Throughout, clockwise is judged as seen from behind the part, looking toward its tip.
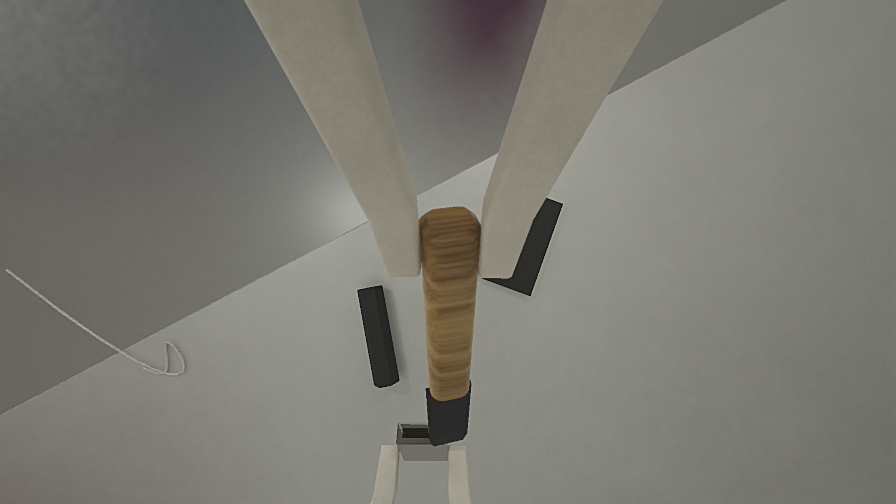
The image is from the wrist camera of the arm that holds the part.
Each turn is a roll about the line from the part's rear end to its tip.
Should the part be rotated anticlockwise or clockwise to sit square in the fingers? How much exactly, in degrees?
clockwise, 13 degrees
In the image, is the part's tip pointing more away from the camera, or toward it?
away
